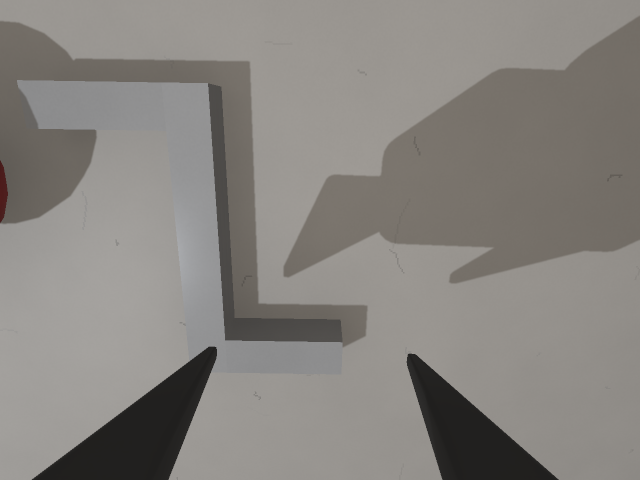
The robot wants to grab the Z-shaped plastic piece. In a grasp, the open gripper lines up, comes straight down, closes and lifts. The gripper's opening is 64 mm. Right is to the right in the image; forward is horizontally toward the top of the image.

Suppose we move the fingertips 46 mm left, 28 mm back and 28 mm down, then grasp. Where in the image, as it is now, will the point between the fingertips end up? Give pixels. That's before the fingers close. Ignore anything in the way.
[205, 372]

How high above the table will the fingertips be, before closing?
7 mm

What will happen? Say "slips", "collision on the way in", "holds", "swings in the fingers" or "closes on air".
closes on air

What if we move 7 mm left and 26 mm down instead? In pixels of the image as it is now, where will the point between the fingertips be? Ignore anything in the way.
[296, 317]
